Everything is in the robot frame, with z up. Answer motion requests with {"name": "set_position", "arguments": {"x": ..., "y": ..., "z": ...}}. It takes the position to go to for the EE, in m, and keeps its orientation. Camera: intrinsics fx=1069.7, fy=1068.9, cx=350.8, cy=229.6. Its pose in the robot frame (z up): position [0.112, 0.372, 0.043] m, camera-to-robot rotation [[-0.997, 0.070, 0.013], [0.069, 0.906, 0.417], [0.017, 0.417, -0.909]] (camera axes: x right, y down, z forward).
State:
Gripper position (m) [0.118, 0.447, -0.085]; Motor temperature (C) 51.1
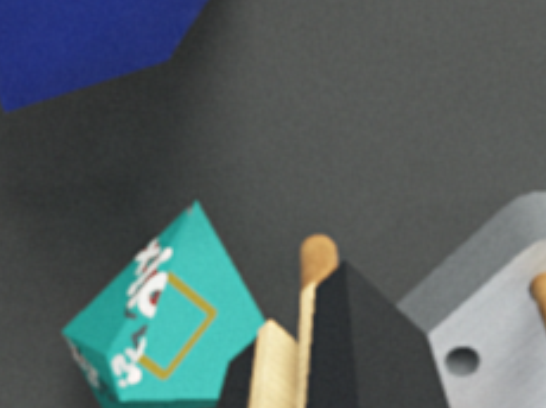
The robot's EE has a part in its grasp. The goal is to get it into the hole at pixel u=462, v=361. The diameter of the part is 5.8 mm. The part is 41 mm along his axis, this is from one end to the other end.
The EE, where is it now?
[0.118, 0.447, -0.085]

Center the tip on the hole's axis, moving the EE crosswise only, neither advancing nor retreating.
{"name": "set_position", "arguments": {"x": 0.094, "y": 0.478, "z": -0.085}}

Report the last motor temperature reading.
51.1 C

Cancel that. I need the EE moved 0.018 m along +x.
{"name": "set_position", "arguments": {"x": 0.136, "y": 0.447, "z": -0.085}}
